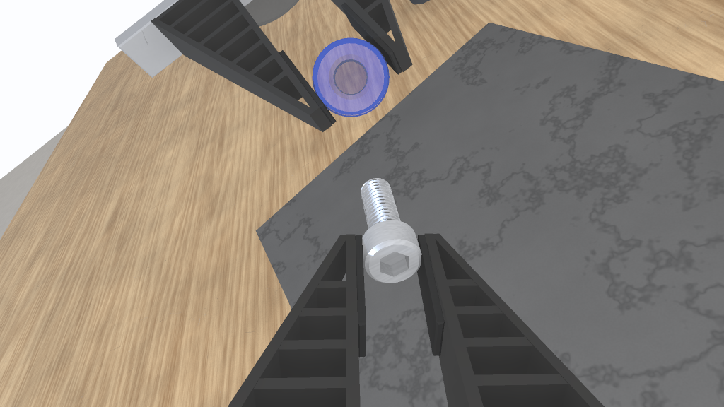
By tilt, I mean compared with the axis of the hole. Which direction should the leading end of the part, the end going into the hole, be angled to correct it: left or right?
right
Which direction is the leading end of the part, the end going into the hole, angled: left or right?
left
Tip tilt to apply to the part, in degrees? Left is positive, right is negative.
-6°
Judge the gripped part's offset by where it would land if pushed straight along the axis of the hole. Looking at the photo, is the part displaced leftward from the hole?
No
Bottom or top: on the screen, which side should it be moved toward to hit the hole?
top
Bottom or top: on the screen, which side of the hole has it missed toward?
bottom
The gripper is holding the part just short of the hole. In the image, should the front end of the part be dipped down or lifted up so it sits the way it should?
down
